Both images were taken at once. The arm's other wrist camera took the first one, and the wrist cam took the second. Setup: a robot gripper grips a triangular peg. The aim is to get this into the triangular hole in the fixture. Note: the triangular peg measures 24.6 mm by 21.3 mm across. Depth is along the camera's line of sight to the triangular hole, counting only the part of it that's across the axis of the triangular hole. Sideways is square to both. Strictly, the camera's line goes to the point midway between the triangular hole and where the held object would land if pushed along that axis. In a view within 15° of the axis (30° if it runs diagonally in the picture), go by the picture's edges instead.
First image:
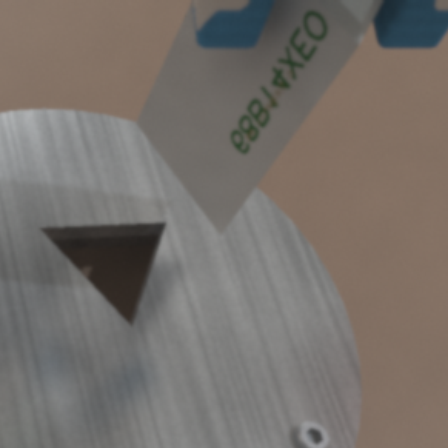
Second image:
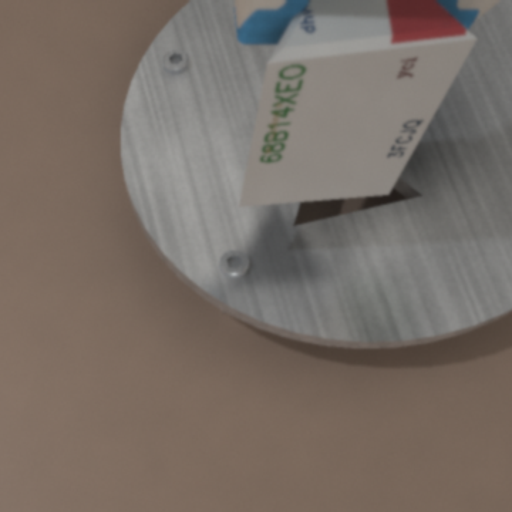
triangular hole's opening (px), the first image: (112, 257)
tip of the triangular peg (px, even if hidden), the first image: (207, 169)
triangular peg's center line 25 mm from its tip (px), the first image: (287, 41)
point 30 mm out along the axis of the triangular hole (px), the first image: (179, 135)
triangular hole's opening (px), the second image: (346, 180)
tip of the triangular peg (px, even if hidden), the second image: (306, 169)
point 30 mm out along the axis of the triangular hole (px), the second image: (393, 75)
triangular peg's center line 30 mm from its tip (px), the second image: (349, 43)
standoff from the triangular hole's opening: 16.6 mm
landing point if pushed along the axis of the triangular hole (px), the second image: (290, 216)
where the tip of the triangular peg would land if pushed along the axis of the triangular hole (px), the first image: (169, 231)
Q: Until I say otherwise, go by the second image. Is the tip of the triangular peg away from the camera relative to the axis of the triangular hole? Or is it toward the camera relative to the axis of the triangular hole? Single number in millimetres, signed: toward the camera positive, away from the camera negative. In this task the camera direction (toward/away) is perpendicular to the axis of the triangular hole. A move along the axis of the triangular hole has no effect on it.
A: 11.2
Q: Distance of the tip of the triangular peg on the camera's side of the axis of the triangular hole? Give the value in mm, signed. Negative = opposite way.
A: 11.2
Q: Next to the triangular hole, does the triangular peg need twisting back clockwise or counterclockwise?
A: counterclockwise
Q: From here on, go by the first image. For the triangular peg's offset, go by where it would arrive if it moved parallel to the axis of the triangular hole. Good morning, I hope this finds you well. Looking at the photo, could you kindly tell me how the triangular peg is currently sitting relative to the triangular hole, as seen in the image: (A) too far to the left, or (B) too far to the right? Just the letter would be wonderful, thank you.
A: B
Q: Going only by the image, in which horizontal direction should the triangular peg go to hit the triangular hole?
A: Leftward
